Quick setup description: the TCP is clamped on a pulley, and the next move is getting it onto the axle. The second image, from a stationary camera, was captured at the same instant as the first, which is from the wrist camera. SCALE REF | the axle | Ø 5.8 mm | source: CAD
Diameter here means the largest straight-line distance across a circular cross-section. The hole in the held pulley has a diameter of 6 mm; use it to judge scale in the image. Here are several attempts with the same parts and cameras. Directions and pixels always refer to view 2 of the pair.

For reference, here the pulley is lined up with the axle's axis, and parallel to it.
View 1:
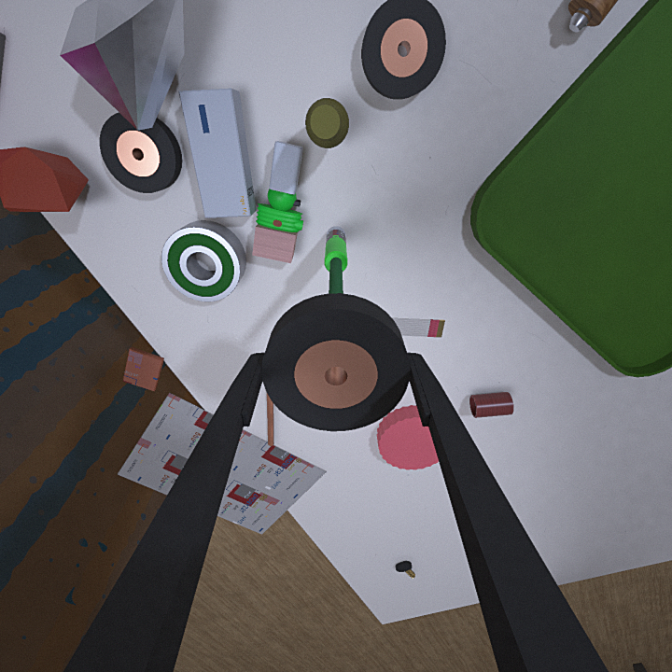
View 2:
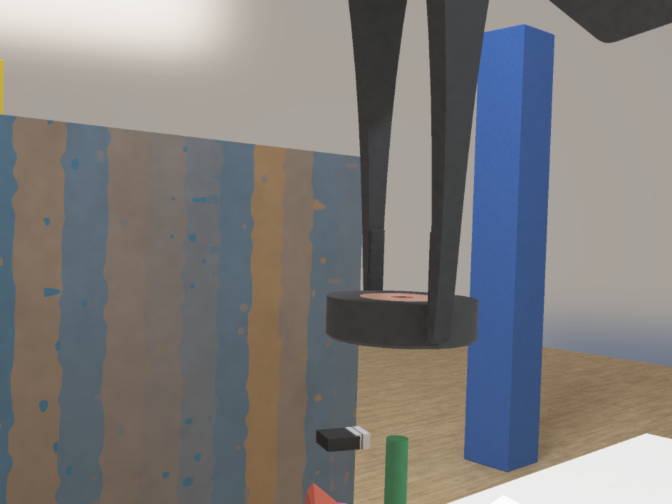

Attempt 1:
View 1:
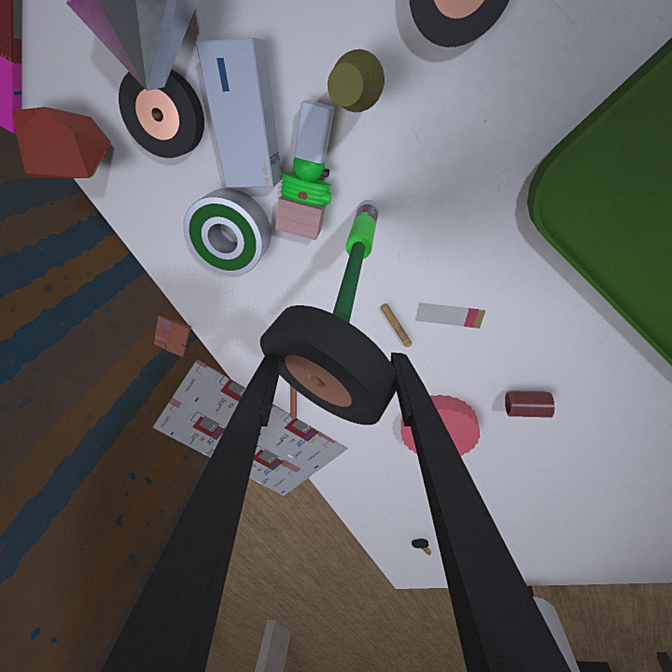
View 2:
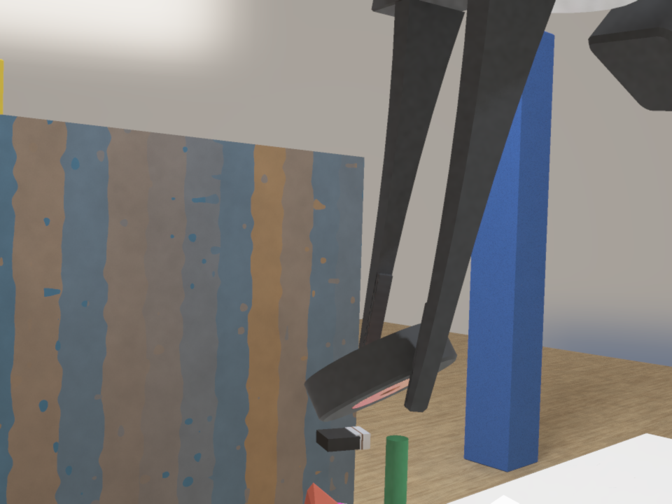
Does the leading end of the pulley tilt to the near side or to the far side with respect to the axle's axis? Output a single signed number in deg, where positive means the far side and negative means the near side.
-17

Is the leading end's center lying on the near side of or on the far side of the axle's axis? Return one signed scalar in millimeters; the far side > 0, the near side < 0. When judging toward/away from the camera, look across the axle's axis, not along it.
-2.0

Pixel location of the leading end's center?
[389, 391]

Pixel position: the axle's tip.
[397, 438]

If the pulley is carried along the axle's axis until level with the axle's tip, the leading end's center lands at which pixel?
[388, 439]

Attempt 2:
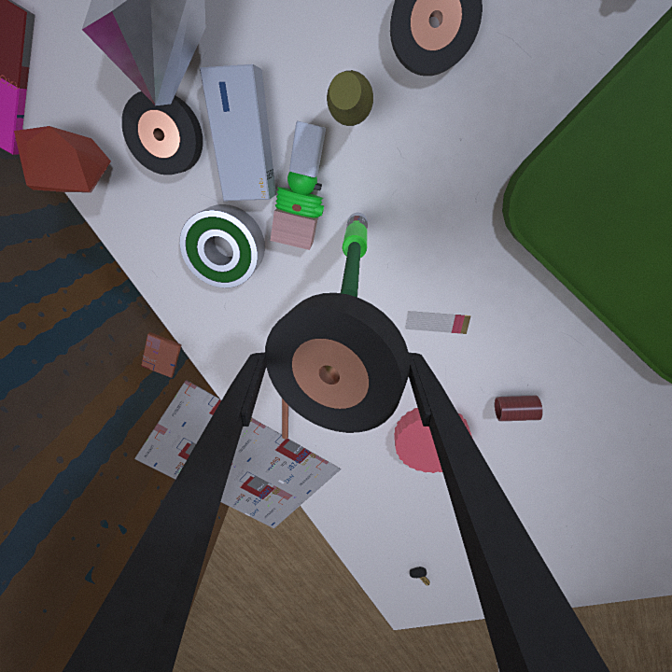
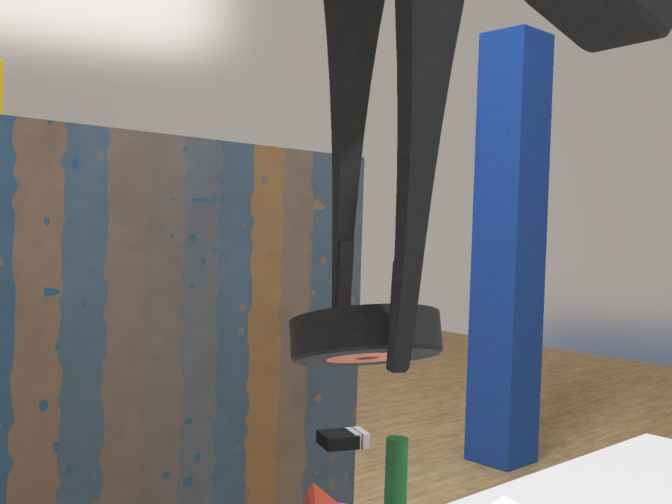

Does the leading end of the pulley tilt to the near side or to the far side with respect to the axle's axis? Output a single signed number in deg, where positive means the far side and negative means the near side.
-16

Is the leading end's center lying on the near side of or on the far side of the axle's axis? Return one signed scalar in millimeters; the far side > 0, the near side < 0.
-2.9

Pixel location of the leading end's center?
[367, 358]

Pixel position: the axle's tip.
[397, 438]

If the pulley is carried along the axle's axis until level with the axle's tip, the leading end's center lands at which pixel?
[364, 439]

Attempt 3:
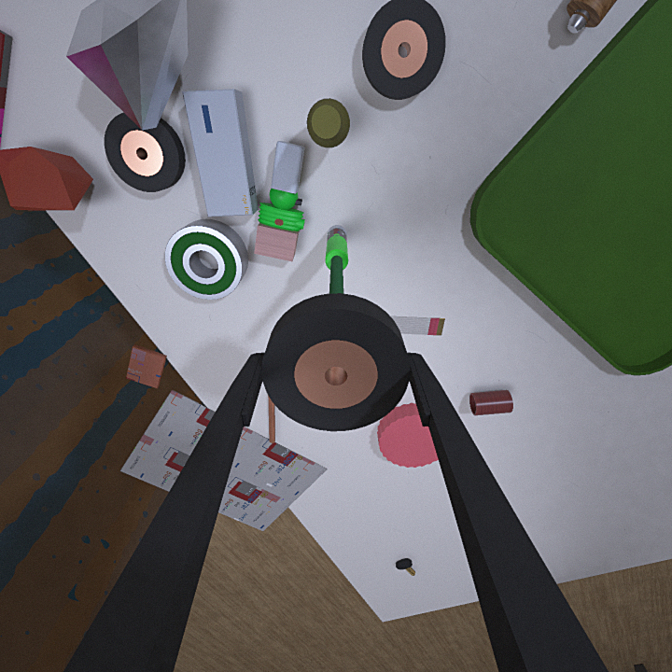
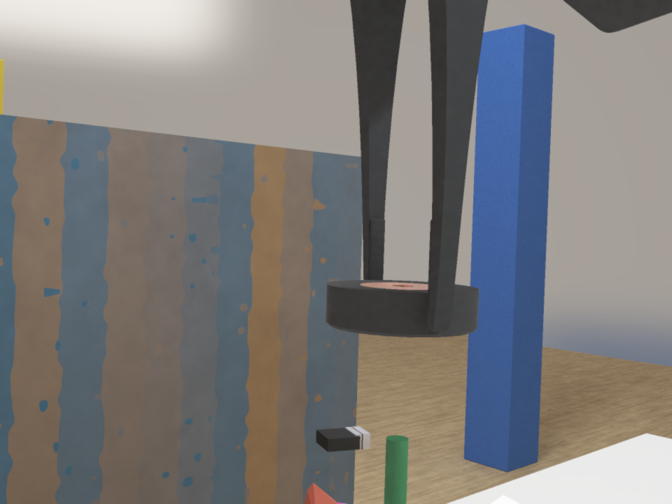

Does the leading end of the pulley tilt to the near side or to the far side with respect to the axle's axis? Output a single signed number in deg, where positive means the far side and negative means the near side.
0

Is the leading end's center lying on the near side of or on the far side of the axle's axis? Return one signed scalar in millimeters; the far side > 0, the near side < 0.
0.0

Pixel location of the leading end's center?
[400, 326]

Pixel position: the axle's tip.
[397, 438]

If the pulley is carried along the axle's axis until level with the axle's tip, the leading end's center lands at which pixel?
[397, 438]

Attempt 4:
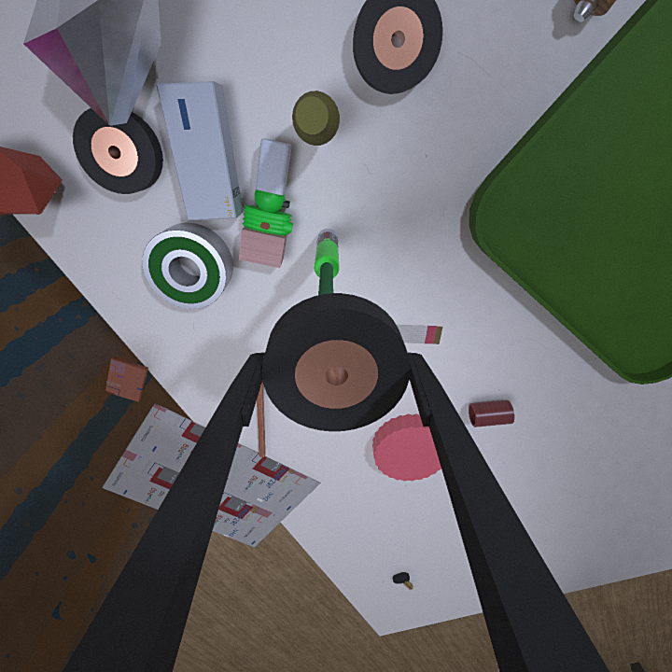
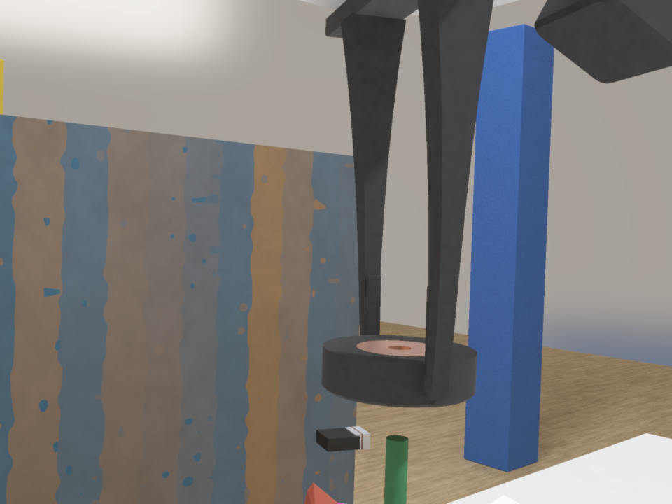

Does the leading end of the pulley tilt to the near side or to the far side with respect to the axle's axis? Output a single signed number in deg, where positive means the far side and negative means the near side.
1

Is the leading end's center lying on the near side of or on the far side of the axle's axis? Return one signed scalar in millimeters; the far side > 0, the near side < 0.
-3.6

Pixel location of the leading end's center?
[397, 388]

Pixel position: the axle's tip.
[397, 438]

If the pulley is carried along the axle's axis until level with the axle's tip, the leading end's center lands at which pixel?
[395, 442]

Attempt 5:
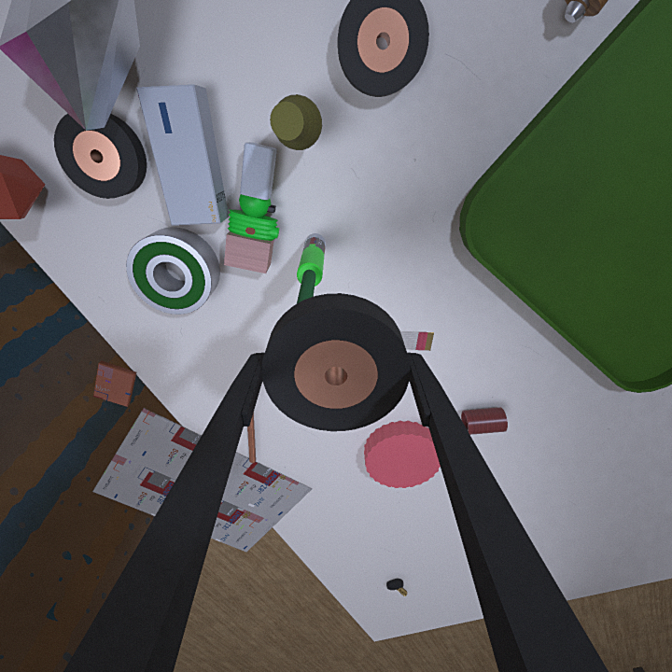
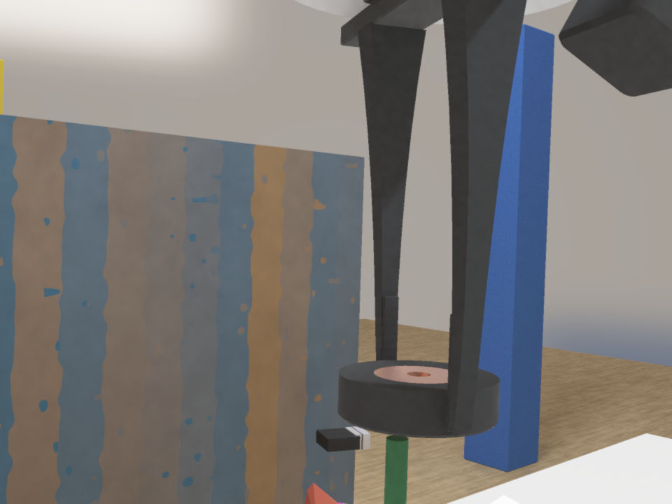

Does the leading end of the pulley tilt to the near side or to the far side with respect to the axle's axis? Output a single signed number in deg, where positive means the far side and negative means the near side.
0

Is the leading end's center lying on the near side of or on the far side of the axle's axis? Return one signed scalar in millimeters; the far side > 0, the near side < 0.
-10.8

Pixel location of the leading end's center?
[417, 416]

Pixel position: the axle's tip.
[397, 438]

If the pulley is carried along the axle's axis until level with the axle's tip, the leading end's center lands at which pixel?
[415, 451]
